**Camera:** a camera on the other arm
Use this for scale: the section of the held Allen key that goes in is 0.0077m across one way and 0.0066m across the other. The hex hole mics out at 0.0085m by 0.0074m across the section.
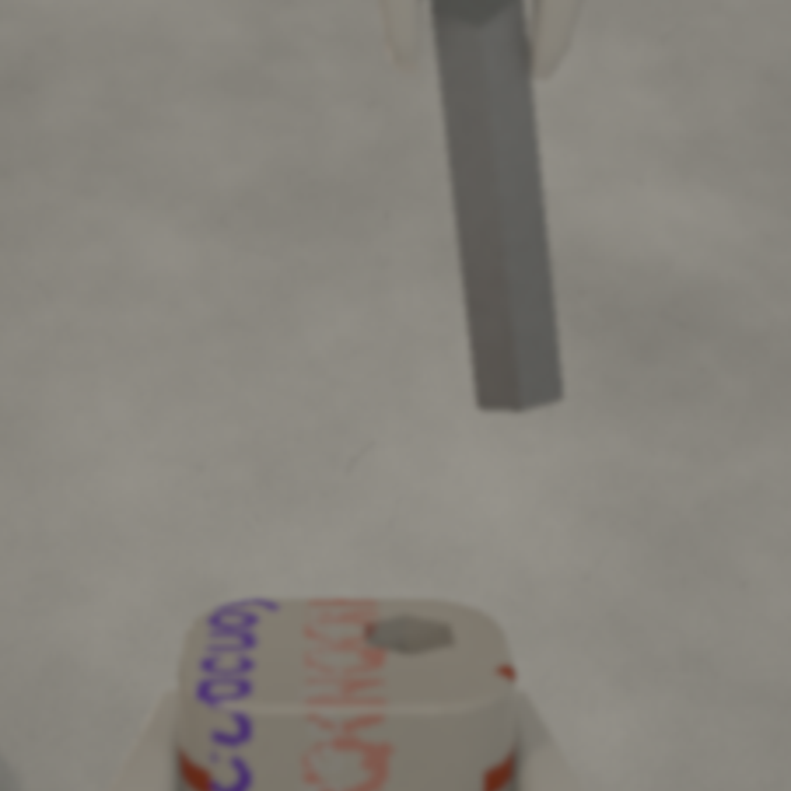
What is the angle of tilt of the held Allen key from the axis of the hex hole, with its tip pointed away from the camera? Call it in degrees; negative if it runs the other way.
-1
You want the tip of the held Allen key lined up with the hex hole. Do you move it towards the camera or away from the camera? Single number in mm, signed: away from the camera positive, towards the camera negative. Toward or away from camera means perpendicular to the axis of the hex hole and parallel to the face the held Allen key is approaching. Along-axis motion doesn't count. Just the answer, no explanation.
+5.4
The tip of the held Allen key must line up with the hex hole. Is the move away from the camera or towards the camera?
away
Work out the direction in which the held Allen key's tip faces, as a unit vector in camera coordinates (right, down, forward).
[0.13, 0.96, 0.24]
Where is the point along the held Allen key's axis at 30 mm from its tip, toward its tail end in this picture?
(476, 3)
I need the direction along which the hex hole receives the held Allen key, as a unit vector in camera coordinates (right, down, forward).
[0.00, 0.97, 0.26]
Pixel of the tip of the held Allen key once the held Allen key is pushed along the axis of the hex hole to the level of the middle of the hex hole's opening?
(511, 665)
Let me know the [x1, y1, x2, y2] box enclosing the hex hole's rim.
[364, 615, 454, 654]
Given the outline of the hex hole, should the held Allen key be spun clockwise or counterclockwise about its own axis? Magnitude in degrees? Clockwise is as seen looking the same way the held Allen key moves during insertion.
counterclockwise, 4 deg
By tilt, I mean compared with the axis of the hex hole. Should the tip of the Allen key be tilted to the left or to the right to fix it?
The tip should be tilted to the left.
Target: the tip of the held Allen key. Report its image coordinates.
(519, 401)
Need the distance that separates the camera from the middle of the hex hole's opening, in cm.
14.2 cm
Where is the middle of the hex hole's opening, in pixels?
(408, 634)
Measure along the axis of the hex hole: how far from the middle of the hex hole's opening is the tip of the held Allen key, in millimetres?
22.0 mm
